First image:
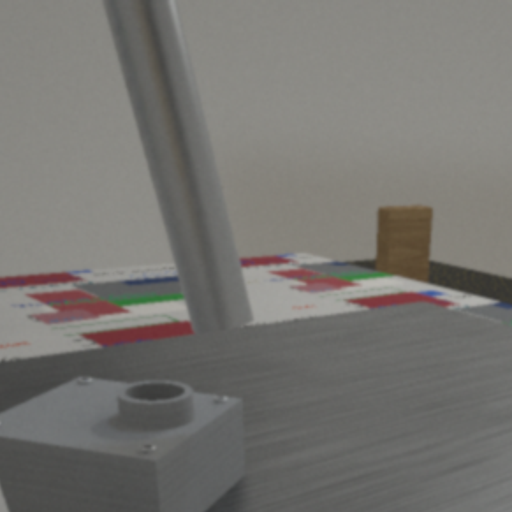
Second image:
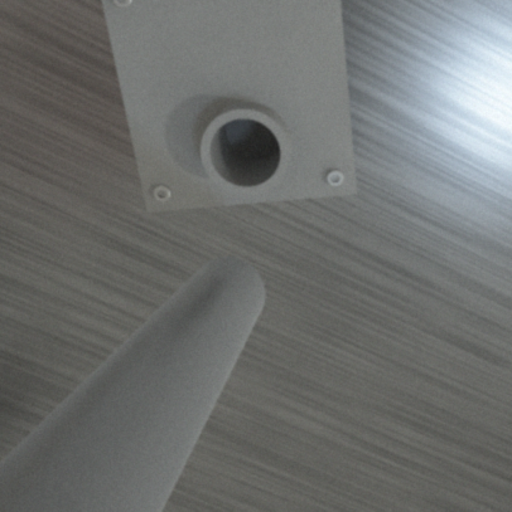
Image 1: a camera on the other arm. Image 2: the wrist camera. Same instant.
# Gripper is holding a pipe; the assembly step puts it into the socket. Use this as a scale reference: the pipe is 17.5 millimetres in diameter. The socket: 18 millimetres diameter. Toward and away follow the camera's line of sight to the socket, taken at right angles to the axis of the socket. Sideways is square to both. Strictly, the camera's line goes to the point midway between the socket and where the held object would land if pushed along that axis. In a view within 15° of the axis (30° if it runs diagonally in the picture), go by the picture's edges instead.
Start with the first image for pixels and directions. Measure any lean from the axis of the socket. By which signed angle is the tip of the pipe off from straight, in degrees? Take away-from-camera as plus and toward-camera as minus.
-5°
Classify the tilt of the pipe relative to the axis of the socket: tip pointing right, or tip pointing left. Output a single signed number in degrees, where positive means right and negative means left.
+12
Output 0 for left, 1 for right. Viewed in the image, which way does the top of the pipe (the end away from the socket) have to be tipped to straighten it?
1
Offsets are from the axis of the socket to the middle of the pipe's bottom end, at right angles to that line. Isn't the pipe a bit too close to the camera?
Yes
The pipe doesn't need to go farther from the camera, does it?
Yes, it does.
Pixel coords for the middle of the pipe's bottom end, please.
(223, 325)
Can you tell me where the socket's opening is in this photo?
(155, 391)
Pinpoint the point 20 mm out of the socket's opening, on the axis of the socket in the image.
(149, 327)
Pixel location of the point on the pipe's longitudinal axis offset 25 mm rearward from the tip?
(200, 234)
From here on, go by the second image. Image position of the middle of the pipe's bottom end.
(228, 293)
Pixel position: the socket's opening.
(245, 153)
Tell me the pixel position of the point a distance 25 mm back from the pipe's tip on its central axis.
(201, 329)
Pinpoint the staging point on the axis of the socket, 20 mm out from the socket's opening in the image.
(233, 178)
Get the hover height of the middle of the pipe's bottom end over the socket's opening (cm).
2.4 cm
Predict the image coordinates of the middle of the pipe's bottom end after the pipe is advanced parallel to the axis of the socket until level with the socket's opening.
(242, 249)
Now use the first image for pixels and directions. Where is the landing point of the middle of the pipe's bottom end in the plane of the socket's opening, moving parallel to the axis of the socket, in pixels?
(227, 407)
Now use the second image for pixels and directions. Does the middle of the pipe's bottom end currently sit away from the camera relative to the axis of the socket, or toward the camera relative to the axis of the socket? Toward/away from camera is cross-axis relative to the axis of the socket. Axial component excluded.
Away
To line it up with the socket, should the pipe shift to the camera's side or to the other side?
the camera's side
